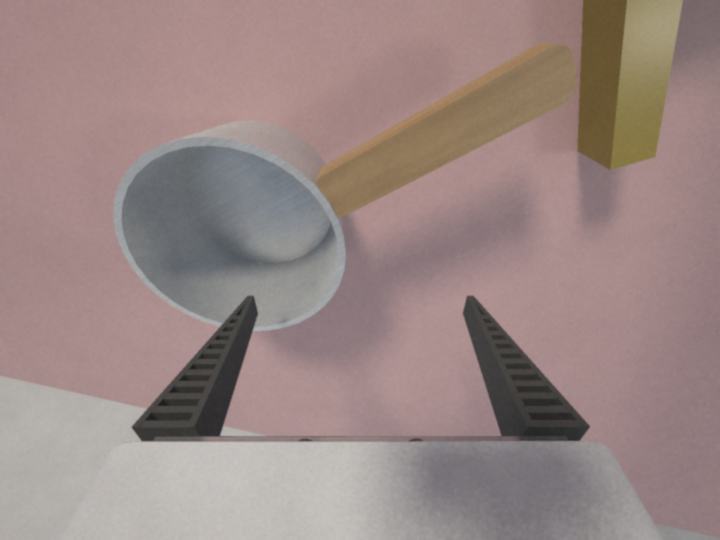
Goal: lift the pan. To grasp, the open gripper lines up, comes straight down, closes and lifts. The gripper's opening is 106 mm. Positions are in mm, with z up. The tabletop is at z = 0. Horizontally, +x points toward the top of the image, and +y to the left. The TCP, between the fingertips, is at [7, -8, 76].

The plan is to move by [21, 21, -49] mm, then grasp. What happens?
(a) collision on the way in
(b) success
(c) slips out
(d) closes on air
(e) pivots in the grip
b
